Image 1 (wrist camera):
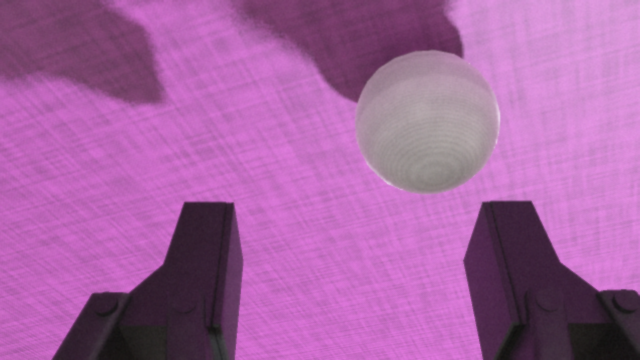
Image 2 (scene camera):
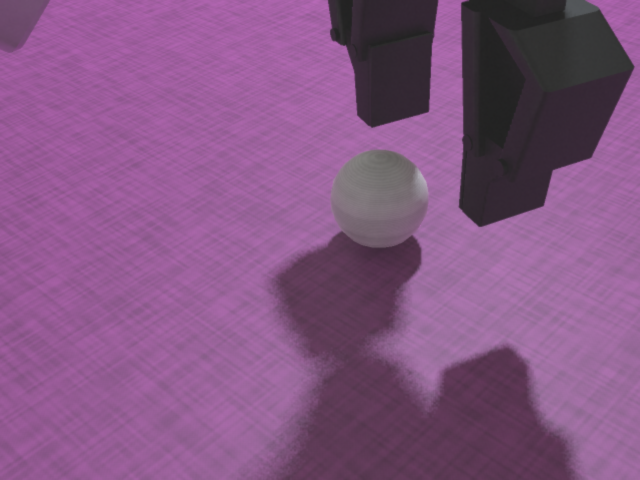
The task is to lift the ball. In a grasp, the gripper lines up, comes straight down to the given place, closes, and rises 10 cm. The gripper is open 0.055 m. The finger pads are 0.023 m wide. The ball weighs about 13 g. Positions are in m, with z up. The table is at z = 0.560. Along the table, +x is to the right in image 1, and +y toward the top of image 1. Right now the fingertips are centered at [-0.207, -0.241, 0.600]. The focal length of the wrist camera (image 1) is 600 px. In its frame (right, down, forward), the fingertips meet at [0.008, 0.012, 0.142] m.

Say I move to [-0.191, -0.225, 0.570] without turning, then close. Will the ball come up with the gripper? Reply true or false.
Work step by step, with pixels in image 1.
Open fingertips: [307, 98] and [525, 97]
Their height above the table: 0.010 m
Way in: clear.
The fingers overlap it by 0.025 m from their tips.
Width at the pads: 0.034 m
Once gripped, the pads press on it head-on.
Weight: about 13 g
Center of mass: [425, 123], 0.001 m horizontally from the middle of where it's gripped
The pads can hold that.
Answer: true

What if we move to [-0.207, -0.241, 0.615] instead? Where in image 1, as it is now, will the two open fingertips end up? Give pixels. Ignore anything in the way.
[234, 286] and [483, 285]

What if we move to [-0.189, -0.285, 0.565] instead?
[318, 226] and [484, 225]

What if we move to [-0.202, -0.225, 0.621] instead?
[251, 272] and [535, 270]
